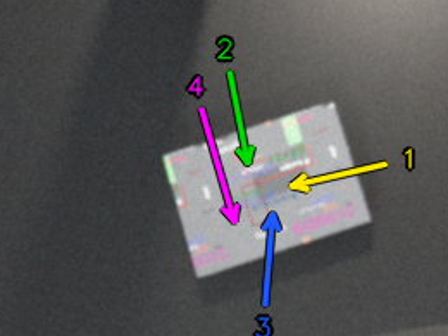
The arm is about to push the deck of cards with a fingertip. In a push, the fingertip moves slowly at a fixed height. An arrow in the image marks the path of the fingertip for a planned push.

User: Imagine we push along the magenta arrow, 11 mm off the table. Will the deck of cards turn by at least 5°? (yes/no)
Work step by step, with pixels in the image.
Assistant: The push goes from (201, 109) to (234, 220).
In the image, it goes mostly down.
The center of mass is at (270, 188).
The push's line passes left of the center of mass.
Pushing down, left of the center of mass, turns it counterclockwise.
Answer: yes
